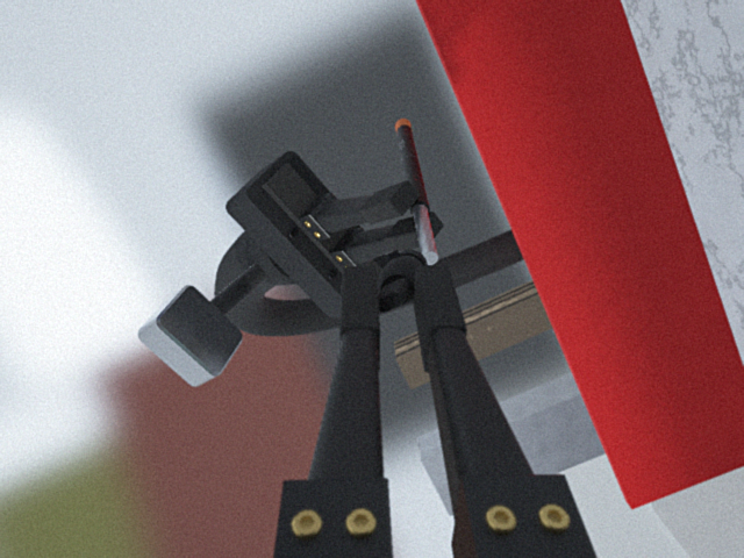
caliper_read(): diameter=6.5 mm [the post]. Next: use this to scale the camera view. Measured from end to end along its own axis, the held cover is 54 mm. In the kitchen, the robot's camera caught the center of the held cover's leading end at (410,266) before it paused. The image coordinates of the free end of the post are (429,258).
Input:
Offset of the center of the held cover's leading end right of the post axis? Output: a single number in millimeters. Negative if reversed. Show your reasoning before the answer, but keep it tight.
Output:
Leading end at (410,266), post at (429,258)
Gap along the axis ≈ 16.2 mm
Pushed straight on, it lands at (406,241)
Its miss has a component of 20.0 px left
Scale that way ≈ 2.6 px/mm
Offset = 20.0 / 2.6 = 7.7 mm
Final answer: -7.7
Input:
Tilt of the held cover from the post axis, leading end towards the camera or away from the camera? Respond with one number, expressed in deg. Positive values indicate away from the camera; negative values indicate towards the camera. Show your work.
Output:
Leading end at (410,266)
50 mm back along its center line: (391,299)
If it were straight, that would be at (425,371)
The difference has a component of 61.7 px towards the camera
At about 2.67 px/mm, that's 61.7 / 2.67 = 23.1 mm
Its tail end leans asin(23.1 / 50) = 28° that way, so its leading end points away from the camera
Final answer: 28
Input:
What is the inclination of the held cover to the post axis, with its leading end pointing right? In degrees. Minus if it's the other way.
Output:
6
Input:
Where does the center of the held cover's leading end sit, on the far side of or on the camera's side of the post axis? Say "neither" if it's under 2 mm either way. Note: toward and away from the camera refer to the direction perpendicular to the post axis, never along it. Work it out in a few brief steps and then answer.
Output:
Leading end at (410,266), post at (429,258)
Gap along the axis ≈ 16.2 mm
Pushed straight on, it lands at (406,241)
Its miss has a component of 20.5 px towards the camera
Scale that way ≈ 2.12 px/mm
Offset = 20.5 / 2.12 = 9.7 mm
Final answer: camera's side
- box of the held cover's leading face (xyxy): [392, 249, 427, 283]
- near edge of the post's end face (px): (428,251)
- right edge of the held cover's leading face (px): (427,263)
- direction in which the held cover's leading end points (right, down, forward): [0.17, -0.19, 0.97]
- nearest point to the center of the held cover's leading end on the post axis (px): (435,283)
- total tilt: 28°
